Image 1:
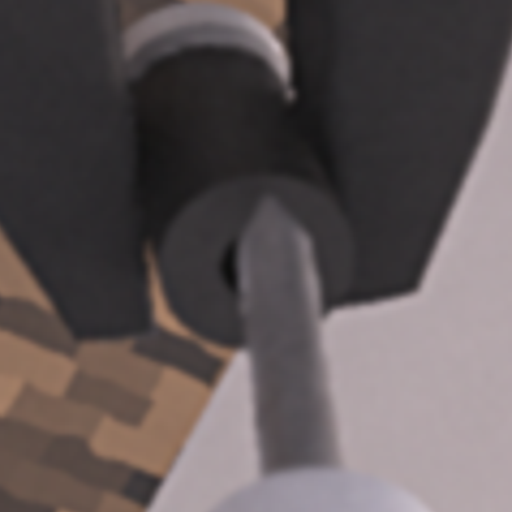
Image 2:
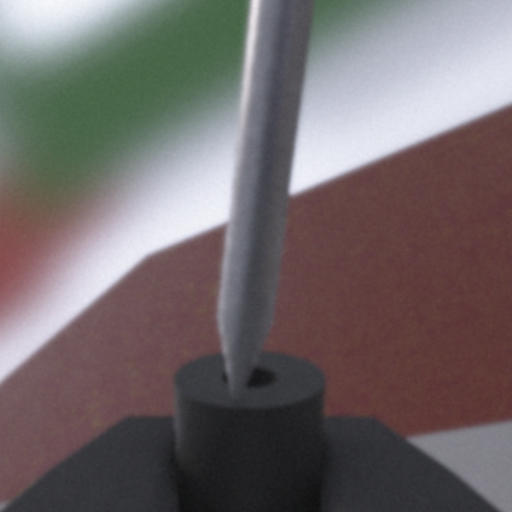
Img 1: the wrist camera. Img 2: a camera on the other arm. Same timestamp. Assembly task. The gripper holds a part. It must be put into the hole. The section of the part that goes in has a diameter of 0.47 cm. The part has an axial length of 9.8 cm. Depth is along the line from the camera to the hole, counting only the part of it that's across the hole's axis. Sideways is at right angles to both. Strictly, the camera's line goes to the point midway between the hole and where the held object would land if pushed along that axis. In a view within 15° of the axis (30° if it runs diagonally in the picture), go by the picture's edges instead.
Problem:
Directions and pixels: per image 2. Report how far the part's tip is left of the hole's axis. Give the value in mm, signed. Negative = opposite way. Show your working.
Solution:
Tip at (236, 398), hole at (249, 377)
Gap along the axis ≈ 0.1 mm
Pushed straight in, it lands at (236, 399)
Its miss has a component of 13.4 px left
Scale that way ≈ 11.22 px/mm
Offset = 13.4 / 11.22 = 1.2 mm
Final answer: 1.2
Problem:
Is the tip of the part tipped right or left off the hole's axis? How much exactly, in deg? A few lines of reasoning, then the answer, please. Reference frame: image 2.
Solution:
Tip at (236, 398)
20 mm back along its center line: (264, 159)
If it were straight, that would be at (235, 160)
The difference has a component of 29.4 px right
At about 12.86 px/mm, that's 29.4 / 12.86 = 2.3 mm
Its back end leans asin(2.3 / 20) = 7° that way, so its tip points left
Final answer: 7° left
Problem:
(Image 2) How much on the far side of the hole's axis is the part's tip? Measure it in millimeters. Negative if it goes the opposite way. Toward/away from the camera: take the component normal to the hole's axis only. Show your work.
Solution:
Image 2: tip at (236, 398), hole at (249, 377)
Image 1: tip at (267, 198), hole at (256, 265)
Let g be the gap along the axis, d the offset away from image 2's camera, and s the offset to the right in image 2
s ≈ -1.2 mm
In image 2 it looks -1.8 mm out along the axis: 0.93 g + 0.38 d = -1.8
In image 1 it looks -4.1 mm out along the axis: 0.48 g + 0.86 d - 0.2 s = -4.1
Solving: g = 0.2 mm, d = -5.1 mm
Final answer: -5.1
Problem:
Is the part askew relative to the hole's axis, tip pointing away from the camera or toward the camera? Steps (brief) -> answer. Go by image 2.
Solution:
If it were straight, the part would be seen about 66° from end-on
It's seen about 70° from end-on
Its back end leans 70 - 66 = 4° away from the camera, so its tip points toward the camera
Final answer: Toward
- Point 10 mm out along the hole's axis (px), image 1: (281, 333)
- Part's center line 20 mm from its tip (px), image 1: (288, 362)
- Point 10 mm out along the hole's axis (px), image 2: (249, 270)
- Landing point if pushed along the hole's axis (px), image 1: (267, 197)
